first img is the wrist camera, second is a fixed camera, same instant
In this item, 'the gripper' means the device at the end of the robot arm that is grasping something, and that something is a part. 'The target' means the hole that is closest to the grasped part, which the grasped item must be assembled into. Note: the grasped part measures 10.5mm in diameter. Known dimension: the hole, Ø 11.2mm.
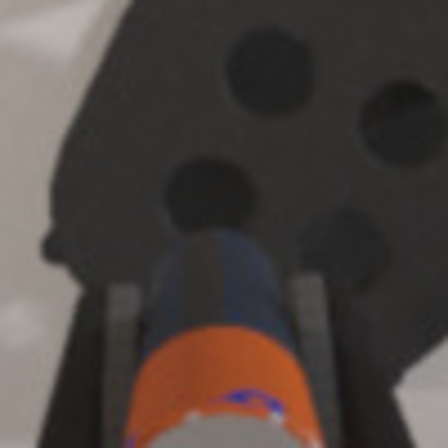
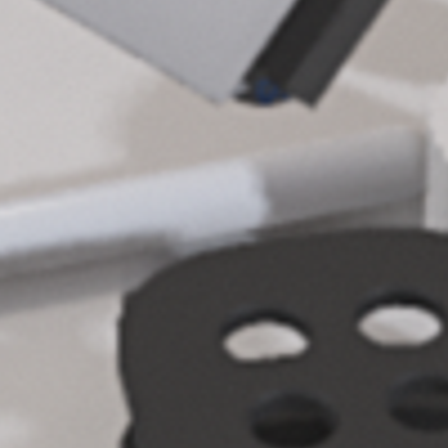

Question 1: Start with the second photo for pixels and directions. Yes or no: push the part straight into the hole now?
Yes. It's lined up and straight, so slide it straight in.
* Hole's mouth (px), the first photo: [210, 202]
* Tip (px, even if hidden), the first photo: [214, 283]
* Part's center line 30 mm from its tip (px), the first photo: [220, 401]
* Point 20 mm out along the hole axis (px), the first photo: [211, 235]
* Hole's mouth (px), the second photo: [265, 331]
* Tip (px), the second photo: [263, 84]
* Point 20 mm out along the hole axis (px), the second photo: [264, 211]
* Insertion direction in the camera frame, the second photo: [0.04, 0.77, 0.64]
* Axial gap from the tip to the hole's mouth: 40.4 mm
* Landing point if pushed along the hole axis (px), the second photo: [265, 331]
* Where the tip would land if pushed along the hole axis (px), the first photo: [210, 202]
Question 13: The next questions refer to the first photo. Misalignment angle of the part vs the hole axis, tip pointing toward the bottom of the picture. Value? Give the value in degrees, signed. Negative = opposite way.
0
